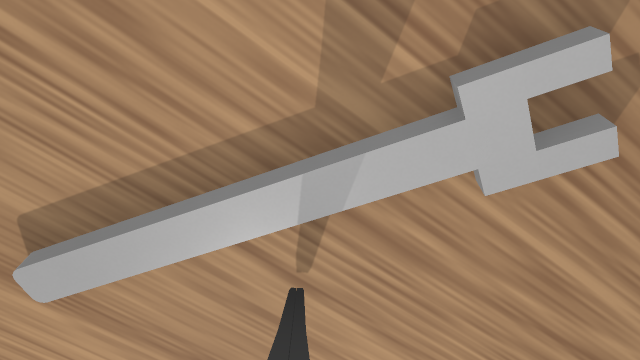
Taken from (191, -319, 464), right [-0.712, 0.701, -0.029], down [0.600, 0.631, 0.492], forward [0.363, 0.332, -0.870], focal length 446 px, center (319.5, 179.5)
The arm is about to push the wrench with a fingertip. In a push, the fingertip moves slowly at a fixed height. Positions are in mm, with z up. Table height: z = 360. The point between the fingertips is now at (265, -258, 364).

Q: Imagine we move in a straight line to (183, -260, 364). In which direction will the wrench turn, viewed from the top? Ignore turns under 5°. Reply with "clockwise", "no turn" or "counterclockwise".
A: counterclockwise
